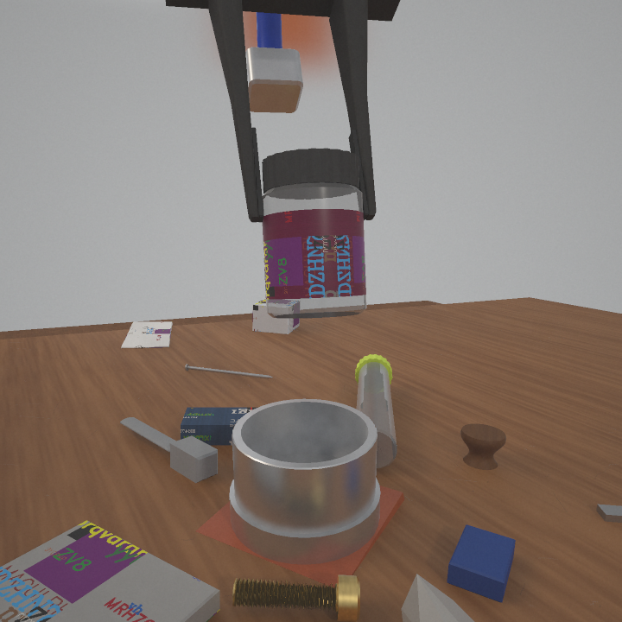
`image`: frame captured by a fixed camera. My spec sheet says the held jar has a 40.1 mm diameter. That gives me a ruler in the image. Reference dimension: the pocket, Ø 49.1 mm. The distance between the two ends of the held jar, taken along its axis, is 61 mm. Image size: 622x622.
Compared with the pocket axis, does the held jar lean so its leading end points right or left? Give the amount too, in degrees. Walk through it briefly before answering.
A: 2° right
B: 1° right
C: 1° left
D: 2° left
Leading end at (316, 314)
50 mm back along its center line: (311, 189)
If it were straight, that would be at (317, 187)
The difference has a component of 5.4 px left
At about 2.58 px/mm, that's 5.4 / 2.58 = 2.1 mm
Its back end leans asin(2.1 / 50) = 2° that way, so its leading end points right
Answer: A

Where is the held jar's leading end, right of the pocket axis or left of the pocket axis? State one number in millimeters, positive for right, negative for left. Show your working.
Leading end at (316, 314), pocket at (304, 428)
Gap along the axis ≈ 40.5 mm
Pushed straight in, it lands at (316, 407)
Its miss has a component of 11.9 px right
Scale that way ≈ 2.47 px/mm
Offset = 11.9 / 2.47 = 4.8 mm
Answer: 4.8

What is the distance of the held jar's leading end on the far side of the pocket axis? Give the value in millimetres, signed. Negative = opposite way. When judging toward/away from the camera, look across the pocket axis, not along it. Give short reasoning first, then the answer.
Leading end at (316, 314), pocket at (304, 428)
Gap along the axis ≈ 40.5 mm
Pushed straight in, it lands at (316, 407)
Its miss has a component of 21.3 px farther from the camera
Scale that way ≈ 1.13 px/mm
Offset = 21.3 / 1.13 = 18.8 mm
Answer: 18.8

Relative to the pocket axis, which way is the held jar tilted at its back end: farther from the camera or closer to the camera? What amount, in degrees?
12° farther
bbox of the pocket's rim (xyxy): [241, 401, 368, 462]
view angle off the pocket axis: 62°
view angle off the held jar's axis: 86°
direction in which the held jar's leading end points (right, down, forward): [0.04, 1.00, 0.05]
